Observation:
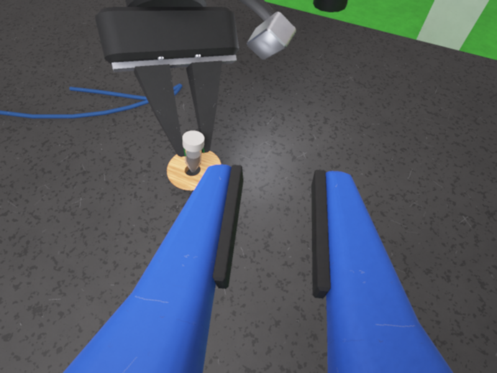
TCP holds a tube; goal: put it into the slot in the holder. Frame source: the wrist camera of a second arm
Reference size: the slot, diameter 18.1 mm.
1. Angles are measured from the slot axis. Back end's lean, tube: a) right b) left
a
